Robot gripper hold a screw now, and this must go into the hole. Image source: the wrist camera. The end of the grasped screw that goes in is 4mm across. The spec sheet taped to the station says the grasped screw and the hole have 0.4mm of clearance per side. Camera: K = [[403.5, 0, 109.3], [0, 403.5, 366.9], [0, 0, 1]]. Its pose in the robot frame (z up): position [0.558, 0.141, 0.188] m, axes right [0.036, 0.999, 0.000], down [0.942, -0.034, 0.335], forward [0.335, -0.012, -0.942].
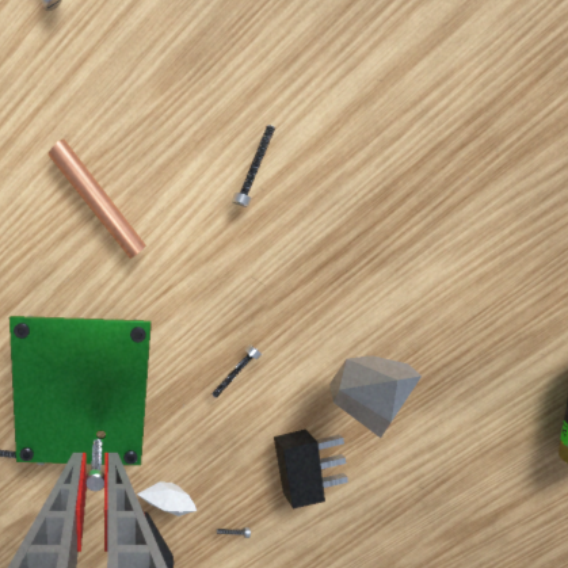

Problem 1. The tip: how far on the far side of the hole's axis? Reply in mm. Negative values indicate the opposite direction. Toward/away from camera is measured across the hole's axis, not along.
-2.4
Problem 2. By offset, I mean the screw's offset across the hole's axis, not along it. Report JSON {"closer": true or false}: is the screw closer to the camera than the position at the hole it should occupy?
{"closer": true}
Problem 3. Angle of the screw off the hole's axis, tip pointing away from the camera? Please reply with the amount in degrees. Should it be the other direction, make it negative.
0
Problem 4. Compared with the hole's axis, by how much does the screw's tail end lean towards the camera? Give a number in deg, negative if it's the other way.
0
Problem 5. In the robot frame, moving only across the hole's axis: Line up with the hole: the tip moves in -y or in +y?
+y
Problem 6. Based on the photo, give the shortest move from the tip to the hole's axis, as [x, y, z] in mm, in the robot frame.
[2.5, 1.1, 0.0]
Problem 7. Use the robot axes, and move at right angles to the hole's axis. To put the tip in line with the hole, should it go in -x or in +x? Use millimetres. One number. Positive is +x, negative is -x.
+2.5
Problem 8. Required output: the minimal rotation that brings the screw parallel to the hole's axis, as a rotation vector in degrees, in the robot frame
[0, 0, 0]
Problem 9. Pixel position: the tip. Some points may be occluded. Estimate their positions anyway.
[97, 442]
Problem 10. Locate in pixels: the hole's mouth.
[100, 436]
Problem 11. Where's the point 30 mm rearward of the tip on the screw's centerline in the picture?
[95, 483]
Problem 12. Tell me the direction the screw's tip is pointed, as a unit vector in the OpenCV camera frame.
[0.00, -0.34, 0.94]
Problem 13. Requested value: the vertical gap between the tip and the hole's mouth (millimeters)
10.1 mm
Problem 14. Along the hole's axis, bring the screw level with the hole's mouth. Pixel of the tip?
[98, 431]
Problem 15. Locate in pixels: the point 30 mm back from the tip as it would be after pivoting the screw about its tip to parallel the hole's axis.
[95, 483]
